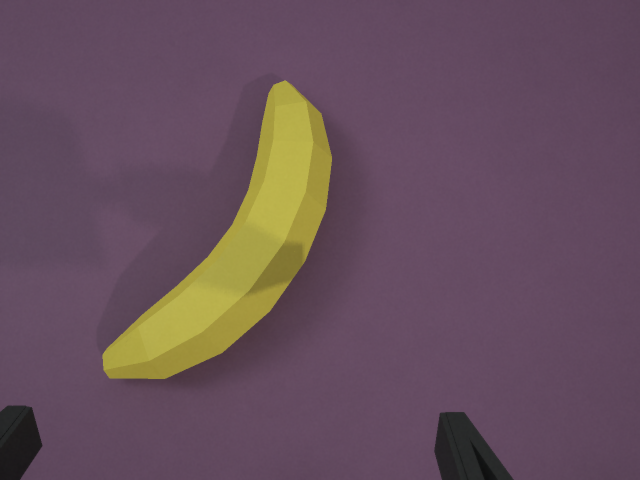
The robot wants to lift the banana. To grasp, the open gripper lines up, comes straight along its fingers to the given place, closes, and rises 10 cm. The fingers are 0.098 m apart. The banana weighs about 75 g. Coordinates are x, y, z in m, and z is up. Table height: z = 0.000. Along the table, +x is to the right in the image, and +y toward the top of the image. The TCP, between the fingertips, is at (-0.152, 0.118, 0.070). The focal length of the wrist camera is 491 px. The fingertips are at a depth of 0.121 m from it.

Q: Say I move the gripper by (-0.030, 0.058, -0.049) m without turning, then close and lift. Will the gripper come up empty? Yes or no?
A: Yes

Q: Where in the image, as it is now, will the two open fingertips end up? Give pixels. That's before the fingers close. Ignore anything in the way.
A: (53, 251) and (315, 255)

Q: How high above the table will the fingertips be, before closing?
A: 0.021 m
